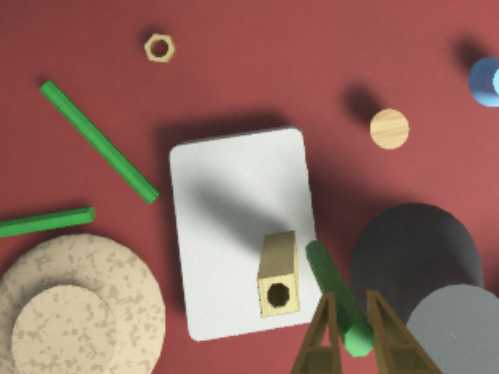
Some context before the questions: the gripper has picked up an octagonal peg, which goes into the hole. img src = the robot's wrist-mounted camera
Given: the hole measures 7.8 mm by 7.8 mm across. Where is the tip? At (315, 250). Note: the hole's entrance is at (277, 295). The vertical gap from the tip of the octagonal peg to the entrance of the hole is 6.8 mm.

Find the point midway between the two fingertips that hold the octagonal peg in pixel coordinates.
(350, 301)
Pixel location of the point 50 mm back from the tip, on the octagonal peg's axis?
(339, 299)
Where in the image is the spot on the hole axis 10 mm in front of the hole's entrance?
(276, 306)
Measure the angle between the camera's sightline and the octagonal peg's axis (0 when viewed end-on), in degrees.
15.8°
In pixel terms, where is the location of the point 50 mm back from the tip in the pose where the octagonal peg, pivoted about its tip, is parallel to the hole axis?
(321, 308)
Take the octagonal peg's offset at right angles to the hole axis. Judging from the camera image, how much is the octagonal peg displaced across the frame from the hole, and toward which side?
13.1 mm toward the right
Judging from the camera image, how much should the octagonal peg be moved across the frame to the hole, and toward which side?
13.1 mm toward the left
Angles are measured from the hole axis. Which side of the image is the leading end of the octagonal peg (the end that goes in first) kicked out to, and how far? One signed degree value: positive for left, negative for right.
5.6°
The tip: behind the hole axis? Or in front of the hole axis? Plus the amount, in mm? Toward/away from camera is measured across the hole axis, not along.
in front, 17.0 mm
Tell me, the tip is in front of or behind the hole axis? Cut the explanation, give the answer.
in front
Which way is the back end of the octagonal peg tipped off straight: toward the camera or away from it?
The back end is tipped toward the camera.
